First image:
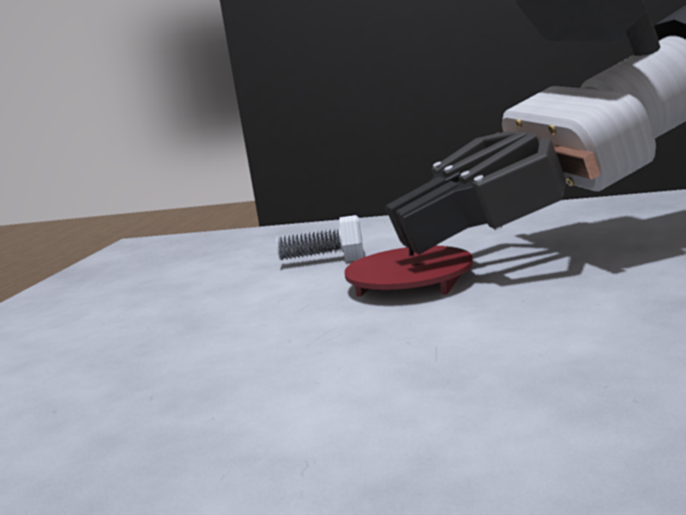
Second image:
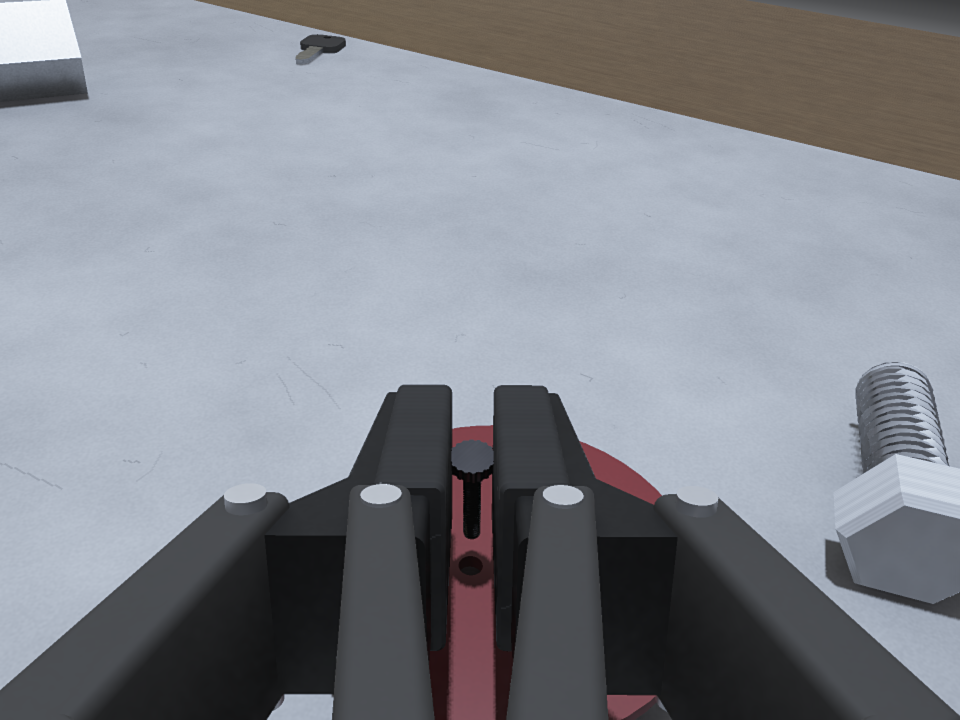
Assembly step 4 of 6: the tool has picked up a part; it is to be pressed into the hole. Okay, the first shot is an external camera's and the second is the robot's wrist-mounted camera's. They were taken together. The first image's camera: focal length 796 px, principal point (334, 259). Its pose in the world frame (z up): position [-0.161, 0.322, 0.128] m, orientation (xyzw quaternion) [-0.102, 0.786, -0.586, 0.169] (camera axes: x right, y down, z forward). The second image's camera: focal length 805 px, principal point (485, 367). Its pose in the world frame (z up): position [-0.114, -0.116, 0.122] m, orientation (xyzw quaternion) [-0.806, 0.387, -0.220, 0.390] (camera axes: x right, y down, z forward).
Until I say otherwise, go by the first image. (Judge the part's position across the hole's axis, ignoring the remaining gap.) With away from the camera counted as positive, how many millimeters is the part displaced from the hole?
-0.9 mm
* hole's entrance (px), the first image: (417, 264)
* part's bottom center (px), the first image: (411, 255)
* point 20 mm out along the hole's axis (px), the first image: (412, 228)
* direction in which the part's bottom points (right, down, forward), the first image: [0.07, 0.96, 0.28]
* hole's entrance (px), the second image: (470, 565)
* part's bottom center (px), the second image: (471, 532)
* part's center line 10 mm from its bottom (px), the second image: (472, 494)
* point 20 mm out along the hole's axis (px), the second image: (476, 482)
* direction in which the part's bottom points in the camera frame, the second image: [-0.02, 0.76, 0.65]
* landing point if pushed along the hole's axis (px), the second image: (470, 554)
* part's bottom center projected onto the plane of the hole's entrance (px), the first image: (412, 265)
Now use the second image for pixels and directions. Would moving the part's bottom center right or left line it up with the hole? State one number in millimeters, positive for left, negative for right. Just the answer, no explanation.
-0.2
